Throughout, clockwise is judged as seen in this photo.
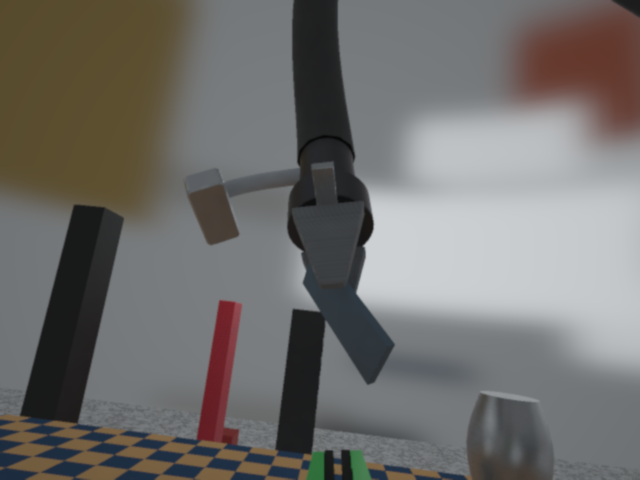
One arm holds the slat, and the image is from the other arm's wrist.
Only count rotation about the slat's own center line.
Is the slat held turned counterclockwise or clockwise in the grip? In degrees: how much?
Clockwise, 24 deg
